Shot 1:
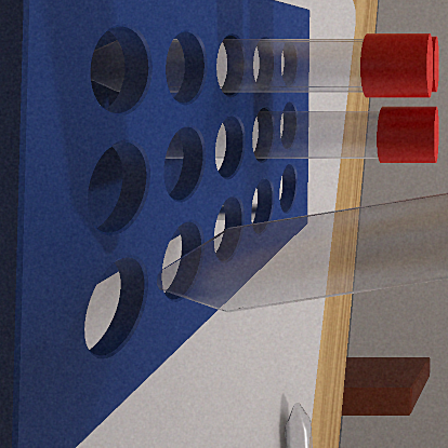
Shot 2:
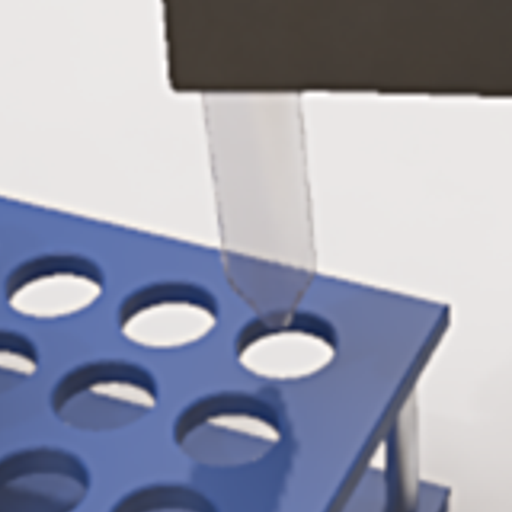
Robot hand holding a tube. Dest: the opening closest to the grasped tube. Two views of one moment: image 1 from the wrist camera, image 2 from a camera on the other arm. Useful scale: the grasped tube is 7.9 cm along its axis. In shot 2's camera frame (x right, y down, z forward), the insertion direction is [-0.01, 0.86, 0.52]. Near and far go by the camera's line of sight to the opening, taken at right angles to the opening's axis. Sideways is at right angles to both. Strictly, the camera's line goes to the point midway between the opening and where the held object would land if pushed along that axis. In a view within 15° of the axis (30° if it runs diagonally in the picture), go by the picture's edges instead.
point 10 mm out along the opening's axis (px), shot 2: [283, 284]
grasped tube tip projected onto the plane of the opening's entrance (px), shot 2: [279, 362]
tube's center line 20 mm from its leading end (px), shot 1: [291, 259]

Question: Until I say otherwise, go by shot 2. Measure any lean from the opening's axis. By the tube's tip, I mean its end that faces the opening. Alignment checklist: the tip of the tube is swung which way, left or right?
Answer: right

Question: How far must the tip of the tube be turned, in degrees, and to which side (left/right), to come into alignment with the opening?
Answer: 2.2 degrees, left
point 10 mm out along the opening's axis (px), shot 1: [184, 304]
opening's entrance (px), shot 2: [286, 341]
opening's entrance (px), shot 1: [119, 304]
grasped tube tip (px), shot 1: [163, 279]
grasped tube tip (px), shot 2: [277, 320]

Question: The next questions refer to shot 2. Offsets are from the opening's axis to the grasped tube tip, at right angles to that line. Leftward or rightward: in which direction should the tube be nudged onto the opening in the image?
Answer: Rightward
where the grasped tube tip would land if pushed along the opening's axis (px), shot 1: [115, 279]

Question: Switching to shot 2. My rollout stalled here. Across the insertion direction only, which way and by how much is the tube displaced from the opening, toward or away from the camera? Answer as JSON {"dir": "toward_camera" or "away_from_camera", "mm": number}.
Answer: {"dir": "toward_camera", "mm": 4}

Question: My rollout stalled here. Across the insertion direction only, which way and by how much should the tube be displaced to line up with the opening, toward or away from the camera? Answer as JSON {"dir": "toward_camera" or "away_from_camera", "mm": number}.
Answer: {"dir": "away_from_camera", "mm": 4}
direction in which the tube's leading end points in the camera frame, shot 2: [0.01, 0.76, 0.65]
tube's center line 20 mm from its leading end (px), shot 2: [265, 216]

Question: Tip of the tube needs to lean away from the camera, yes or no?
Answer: No
